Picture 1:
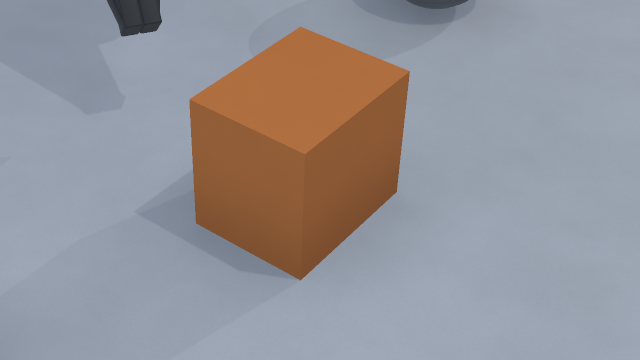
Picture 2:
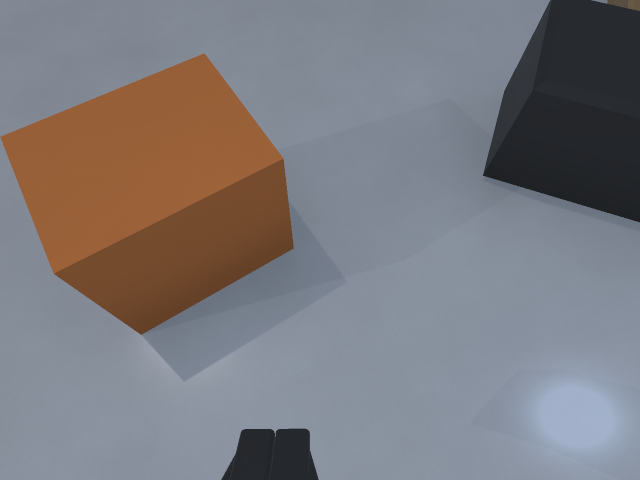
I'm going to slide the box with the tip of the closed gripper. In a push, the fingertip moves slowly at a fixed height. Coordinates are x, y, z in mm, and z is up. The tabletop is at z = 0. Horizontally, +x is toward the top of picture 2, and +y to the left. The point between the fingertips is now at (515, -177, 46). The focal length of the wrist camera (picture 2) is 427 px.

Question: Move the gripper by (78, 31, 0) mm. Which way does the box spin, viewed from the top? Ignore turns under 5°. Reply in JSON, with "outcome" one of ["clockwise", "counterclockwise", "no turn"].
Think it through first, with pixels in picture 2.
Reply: The push goes from (276, 456) to (192, 187).
In picture 2, it goes mostly up.
The center of mass is at (171, 201). Projected to the push's height, it's at (156, 175).
The push's line passes right of the center of mass.
Pushing up, right of the center of mass, turns it counterclockwise.
Answer: {"outcome": "counterclockwise"}
